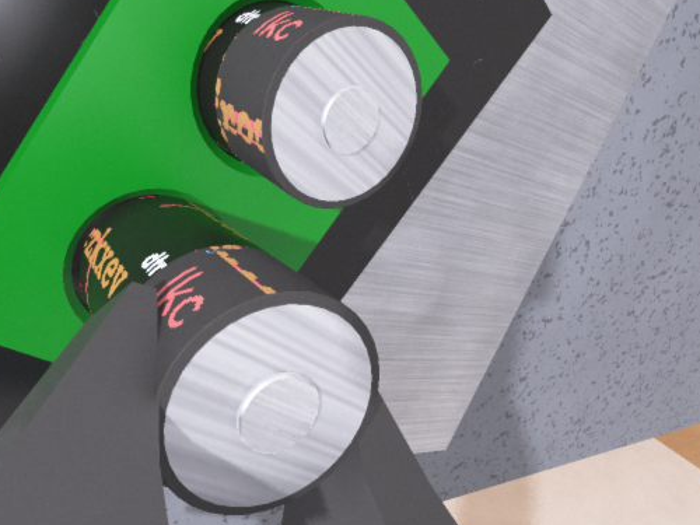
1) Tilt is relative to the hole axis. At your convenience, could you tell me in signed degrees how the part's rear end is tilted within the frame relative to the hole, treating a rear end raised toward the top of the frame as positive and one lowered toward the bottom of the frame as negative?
+7.9°
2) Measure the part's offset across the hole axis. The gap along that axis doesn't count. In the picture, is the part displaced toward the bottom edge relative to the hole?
No
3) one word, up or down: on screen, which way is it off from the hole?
up
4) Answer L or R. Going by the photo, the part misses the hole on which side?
R
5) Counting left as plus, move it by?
0.6 mm
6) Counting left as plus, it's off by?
-0.6 mm
